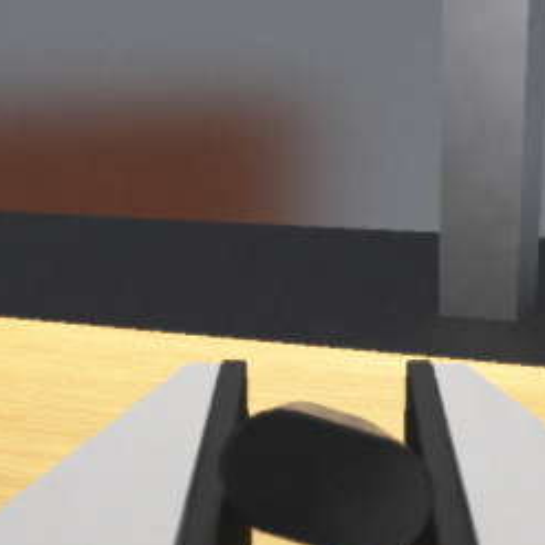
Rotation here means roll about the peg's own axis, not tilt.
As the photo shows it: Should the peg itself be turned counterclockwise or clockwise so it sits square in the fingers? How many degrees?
Counterclockwise, 17°
